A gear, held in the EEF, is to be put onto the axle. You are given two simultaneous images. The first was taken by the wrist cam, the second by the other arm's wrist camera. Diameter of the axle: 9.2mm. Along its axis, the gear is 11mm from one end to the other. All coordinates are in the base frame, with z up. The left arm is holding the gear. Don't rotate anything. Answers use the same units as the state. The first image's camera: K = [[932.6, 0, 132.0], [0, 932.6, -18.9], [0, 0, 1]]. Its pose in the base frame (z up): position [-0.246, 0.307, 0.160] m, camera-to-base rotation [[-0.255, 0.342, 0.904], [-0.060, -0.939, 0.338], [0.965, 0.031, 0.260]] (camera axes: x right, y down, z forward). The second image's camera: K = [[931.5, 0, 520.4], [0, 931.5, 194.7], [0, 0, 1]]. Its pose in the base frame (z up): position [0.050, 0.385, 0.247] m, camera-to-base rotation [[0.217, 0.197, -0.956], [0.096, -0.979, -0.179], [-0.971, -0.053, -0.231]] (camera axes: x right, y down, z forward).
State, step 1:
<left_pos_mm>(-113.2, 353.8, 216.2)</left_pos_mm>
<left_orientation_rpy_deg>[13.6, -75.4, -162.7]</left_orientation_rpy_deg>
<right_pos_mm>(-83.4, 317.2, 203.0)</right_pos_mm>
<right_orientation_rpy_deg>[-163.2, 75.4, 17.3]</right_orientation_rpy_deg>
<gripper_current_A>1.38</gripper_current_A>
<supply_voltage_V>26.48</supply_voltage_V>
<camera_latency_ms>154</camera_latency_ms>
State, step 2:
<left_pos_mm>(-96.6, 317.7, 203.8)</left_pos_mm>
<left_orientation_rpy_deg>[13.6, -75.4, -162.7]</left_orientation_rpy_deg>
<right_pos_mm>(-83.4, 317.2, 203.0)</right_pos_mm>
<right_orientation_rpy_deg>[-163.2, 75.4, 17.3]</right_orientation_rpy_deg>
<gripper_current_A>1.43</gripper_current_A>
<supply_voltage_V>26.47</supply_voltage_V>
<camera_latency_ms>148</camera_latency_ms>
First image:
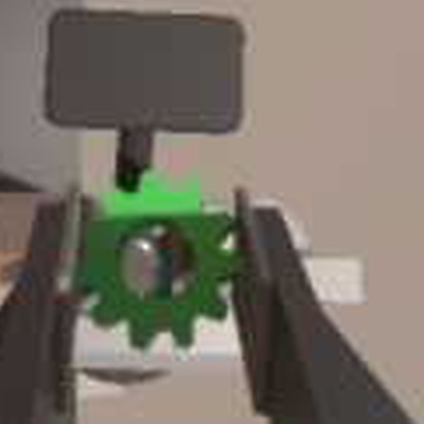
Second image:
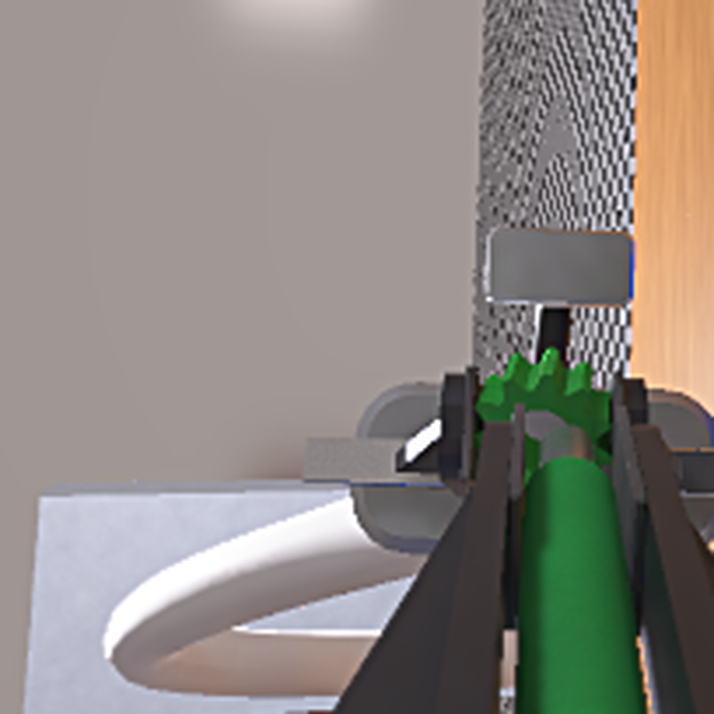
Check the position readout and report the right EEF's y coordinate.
317.2
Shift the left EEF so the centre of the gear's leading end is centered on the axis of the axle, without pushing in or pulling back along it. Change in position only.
(1.1, 0.2, -4.4)
